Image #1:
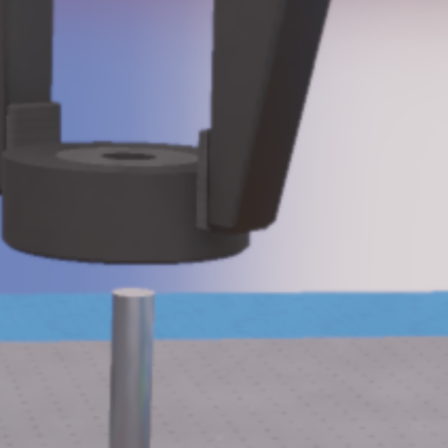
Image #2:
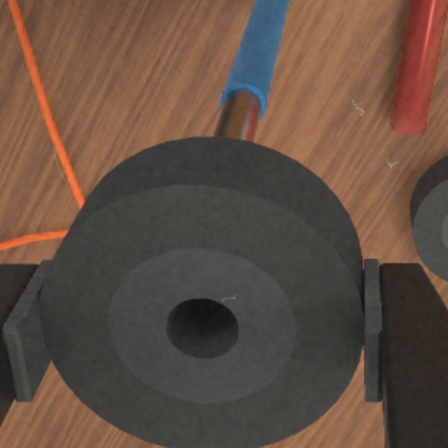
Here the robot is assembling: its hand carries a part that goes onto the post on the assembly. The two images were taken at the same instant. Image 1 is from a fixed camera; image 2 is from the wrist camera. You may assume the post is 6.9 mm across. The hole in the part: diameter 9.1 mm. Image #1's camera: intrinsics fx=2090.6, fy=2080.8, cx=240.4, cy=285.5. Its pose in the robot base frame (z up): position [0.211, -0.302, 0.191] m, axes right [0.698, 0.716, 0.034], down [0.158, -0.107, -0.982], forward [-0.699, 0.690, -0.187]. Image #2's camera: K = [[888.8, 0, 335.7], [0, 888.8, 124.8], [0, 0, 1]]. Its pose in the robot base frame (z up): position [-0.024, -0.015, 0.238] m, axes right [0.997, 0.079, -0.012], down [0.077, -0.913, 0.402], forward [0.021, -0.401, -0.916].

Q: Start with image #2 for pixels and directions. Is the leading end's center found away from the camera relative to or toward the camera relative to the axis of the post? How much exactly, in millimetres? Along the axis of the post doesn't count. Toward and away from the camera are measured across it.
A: Away, 3.1 mm
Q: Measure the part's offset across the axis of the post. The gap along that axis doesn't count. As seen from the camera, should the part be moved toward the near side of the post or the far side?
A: near
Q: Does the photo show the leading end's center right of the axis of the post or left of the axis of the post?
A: Right
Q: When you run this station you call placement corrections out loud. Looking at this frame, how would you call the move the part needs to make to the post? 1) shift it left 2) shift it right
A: 1
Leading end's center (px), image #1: [126, 244]
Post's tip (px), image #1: [133, 292]
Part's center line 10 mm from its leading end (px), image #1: [127, 182]
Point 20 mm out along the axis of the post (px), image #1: [136, 170]
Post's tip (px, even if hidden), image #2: [212, 211]
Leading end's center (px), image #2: [218, 265]
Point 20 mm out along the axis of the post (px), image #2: [190, 290]
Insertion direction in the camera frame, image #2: [0.01, -0.40, 0.92]
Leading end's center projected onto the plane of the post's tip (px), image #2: [226, 233]
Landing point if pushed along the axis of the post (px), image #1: [124, 296]
